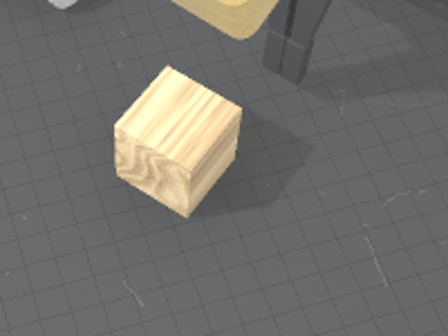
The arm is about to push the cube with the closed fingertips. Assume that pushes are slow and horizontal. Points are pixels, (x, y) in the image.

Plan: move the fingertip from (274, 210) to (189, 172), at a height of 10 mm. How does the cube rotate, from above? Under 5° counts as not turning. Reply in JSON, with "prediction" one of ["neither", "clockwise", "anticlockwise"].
{"prediction": "clockwise"}
